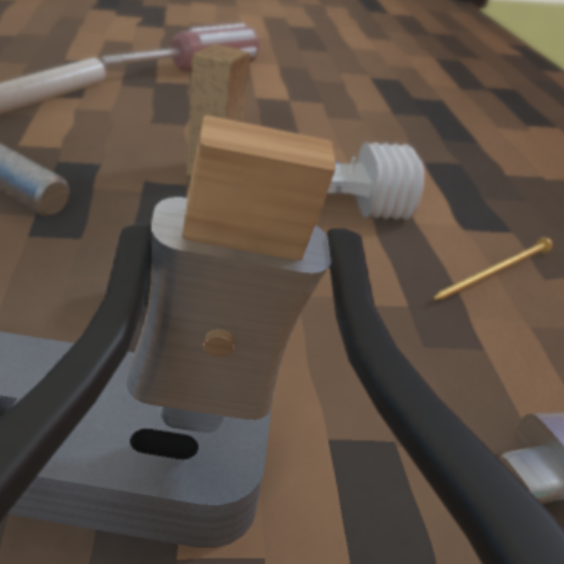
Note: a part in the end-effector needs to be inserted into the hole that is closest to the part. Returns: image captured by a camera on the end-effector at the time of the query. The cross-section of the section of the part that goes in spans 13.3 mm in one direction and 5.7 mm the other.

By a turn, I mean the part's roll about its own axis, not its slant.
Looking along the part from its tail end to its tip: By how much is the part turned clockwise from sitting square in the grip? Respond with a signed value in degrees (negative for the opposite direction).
0.0
